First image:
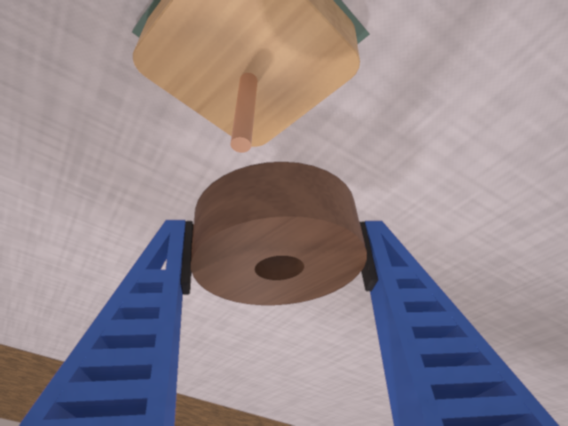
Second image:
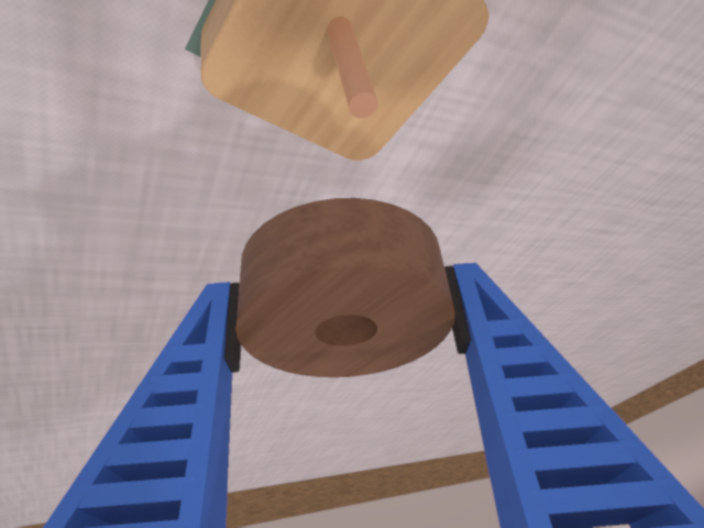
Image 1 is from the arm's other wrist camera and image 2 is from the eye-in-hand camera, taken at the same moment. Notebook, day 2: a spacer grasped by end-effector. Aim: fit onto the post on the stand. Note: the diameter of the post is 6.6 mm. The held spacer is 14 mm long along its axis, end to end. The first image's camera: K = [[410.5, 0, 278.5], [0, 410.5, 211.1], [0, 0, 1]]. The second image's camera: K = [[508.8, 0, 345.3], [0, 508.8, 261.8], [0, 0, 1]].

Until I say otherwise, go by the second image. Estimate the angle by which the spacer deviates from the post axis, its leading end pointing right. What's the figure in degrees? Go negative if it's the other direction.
+5.5
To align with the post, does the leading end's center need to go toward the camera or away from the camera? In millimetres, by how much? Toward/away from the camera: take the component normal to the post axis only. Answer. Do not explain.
Toward, 9.1 mm
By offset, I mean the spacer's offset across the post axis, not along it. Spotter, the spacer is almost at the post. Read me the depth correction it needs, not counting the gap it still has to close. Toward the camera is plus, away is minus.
+9.1 mm
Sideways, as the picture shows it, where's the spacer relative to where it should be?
Too far left
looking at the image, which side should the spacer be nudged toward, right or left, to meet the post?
right
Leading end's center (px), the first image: (275, 216)
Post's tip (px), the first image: (240, 145)
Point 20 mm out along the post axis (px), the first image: (234, 194)
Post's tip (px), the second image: (363, 105)
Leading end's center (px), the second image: (341, 266)
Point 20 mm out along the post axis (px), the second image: (382, 165)
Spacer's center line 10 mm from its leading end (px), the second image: (344, 310)
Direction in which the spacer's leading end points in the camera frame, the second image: [-0.07, -0.79, 0.60]
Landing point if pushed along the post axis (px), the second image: (318, 151)
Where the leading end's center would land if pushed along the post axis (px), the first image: (279, 121)
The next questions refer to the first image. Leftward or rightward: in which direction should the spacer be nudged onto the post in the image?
Leftward
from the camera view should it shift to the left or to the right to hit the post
to the left
